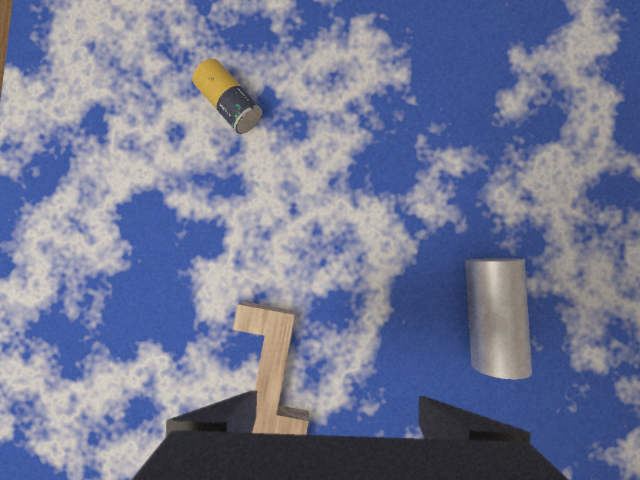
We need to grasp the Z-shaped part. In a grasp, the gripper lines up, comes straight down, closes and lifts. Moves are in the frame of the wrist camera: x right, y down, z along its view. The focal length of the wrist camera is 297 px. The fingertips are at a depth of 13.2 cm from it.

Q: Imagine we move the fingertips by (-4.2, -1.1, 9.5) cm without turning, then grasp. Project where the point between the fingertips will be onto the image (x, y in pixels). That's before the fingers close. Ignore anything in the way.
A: (276, 322)

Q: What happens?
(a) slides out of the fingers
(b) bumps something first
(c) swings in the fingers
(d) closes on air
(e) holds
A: e
